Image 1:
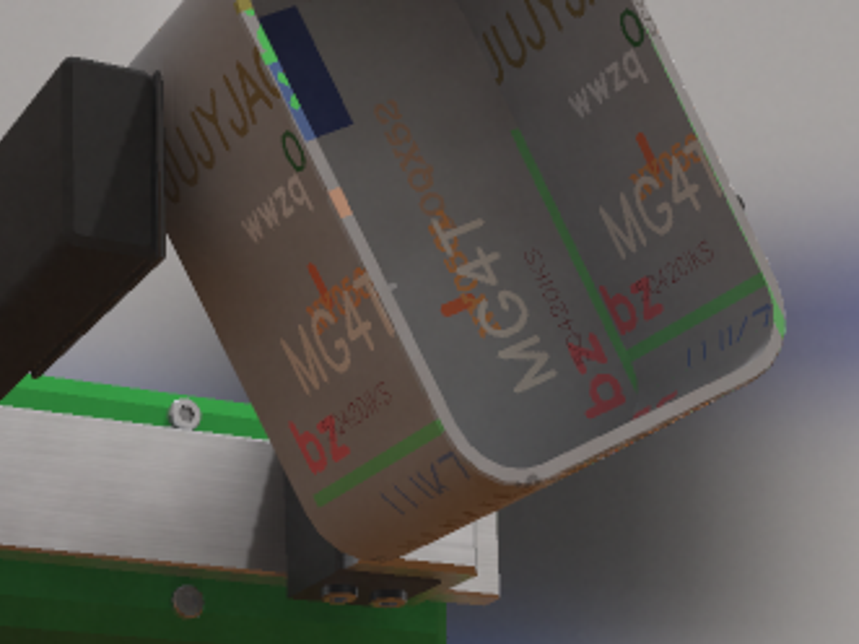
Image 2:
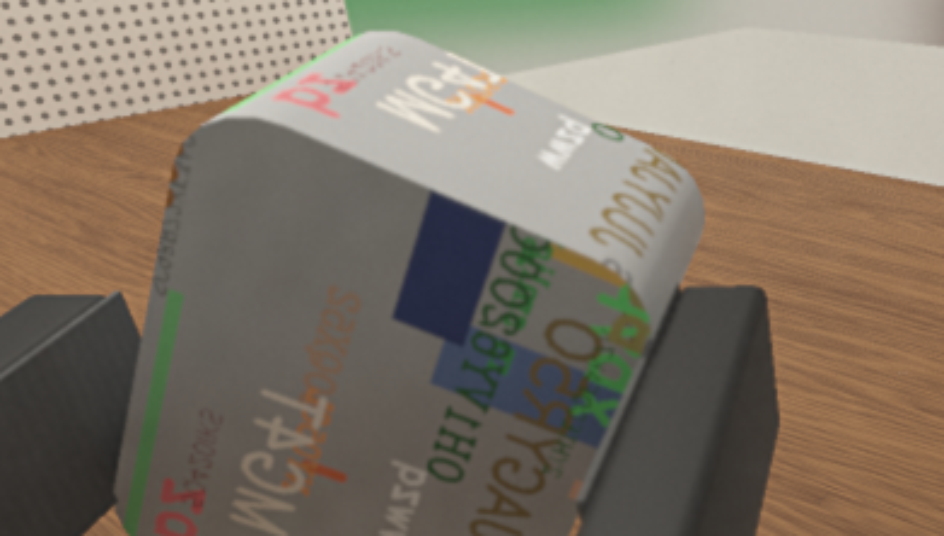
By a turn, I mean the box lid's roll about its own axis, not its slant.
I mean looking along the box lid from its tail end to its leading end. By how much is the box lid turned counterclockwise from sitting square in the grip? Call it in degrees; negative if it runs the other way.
-28
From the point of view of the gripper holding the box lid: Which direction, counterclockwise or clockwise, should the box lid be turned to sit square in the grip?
counterclockwise
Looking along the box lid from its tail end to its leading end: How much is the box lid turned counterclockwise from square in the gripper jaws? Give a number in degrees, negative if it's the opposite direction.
-28
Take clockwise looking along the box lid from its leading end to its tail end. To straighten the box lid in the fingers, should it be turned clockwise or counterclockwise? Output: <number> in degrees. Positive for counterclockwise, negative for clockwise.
-28
